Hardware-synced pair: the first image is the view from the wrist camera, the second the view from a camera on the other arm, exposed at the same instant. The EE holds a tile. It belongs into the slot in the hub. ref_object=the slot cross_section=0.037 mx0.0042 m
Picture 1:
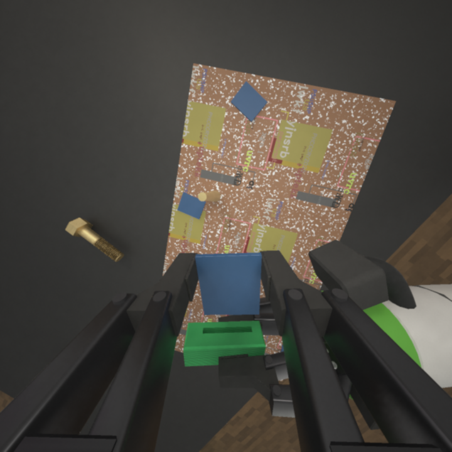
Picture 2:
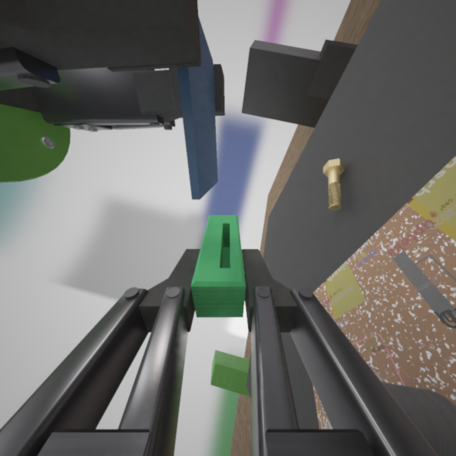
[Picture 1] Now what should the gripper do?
Tilt the tile's back end 5° right, pivoting on its leading end. Turn it 5° counterclockwise, as seen from its back end. Shift the tile 1.9 mm left and 6.6 mm away from the camera. Then guide it straight in.

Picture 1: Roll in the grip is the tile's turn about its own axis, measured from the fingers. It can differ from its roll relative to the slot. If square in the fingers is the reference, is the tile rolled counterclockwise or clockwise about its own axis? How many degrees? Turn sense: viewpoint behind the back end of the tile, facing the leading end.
0°
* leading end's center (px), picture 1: [231, 313]
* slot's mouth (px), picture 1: [227, 329]
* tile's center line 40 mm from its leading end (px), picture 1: [228, 262]
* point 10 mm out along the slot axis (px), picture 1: [228, 320]
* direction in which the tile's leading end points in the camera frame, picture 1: [0.05, 0.92, 0.39]
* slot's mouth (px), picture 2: [225, 240]
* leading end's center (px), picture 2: [208, 188]
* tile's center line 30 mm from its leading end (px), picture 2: [201, 93]
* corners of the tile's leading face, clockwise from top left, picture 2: [191, 199], [212, 182], [218, 182], [200, 200]
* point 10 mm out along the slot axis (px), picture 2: [225, 222]
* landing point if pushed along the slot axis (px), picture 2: [211, 242]
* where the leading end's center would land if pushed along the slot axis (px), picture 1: [229, 339]
